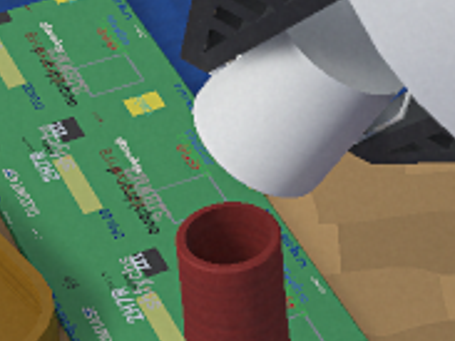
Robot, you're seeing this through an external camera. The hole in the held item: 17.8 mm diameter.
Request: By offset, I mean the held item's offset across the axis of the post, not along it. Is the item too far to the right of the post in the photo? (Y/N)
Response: Y
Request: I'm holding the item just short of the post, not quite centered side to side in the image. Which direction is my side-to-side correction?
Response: Leftward.
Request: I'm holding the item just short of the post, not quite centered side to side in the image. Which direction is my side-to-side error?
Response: Rightward.
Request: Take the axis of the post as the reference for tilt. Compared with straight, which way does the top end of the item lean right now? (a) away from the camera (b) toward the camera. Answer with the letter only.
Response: b
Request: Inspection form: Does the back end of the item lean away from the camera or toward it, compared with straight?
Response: The back end leans 6° toward the camera.
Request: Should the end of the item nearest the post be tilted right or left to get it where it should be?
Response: right
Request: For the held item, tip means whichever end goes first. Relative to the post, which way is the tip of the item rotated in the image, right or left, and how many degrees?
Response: Left, 34 degrees
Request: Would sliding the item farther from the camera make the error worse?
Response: No
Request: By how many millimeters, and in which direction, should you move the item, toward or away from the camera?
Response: 4.1 mm away from the camera
